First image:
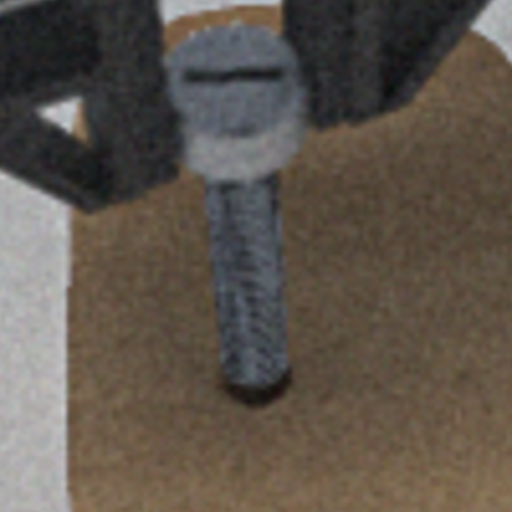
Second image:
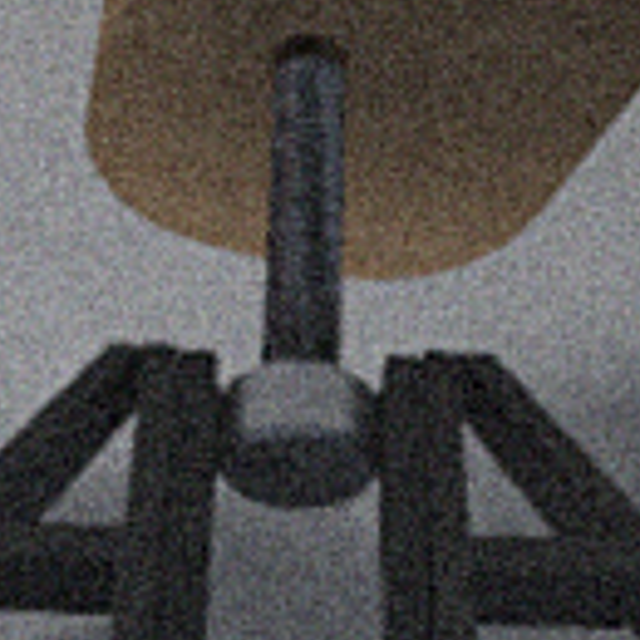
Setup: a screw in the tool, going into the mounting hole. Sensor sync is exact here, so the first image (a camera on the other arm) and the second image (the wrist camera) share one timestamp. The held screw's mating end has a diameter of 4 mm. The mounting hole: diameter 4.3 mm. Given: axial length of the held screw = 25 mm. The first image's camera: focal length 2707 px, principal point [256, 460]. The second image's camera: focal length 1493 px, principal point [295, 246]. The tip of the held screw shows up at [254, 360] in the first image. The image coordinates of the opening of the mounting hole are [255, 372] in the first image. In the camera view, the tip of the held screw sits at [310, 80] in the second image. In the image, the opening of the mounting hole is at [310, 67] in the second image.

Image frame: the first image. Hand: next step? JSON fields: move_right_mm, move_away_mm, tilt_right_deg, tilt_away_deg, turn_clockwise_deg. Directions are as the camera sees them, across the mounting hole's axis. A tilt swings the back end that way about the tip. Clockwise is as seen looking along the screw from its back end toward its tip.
{"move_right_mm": 0.0, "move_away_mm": -0.1, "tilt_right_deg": 0, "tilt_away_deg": 0, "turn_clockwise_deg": 0}
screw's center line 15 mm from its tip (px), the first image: [242, 199]
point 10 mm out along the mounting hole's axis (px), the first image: [248, 268]
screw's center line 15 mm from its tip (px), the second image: [303, 296]
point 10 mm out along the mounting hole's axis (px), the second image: [306, 203]
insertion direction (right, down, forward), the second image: [0.03, -0.78, 0.62]
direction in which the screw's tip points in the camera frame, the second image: [0.03, -0.78, 0.62]
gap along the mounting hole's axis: 0.001 m
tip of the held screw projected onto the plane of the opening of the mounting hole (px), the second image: [310, 66]
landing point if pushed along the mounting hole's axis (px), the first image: [255, 371]
